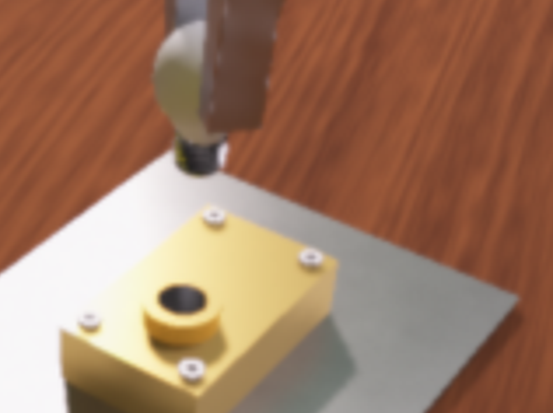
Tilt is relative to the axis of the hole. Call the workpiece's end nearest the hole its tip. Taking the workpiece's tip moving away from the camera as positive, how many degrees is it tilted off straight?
15.9°
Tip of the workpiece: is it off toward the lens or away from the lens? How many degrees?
Away from the lens, 15.9°
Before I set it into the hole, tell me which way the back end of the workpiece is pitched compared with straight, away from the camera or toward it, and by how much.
Toward the camera by 15.9°
